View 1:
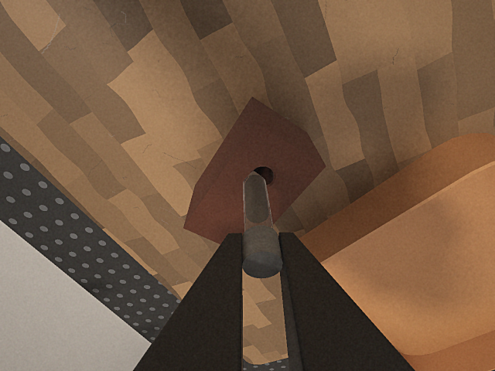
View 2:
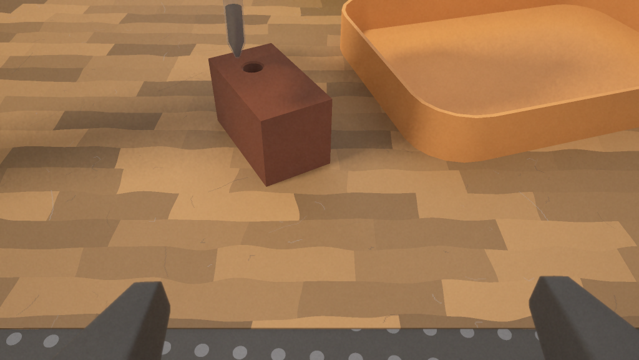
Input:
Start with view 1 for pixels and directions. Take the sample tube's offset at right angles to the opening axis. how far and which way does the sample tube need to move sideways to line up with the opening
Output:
4.1 mm right

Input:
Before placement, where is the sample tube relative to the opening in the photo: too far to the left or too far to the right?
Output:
It's too far to the left.

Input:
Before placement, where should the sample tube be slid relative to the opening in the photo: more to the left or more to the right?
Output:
It should be slid more to the right.

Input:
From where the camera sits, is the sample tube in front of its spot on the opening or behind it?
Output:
in front

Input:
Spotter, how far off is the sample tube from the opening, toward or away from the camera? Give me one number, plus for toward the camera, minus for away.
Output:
+6.5 mm
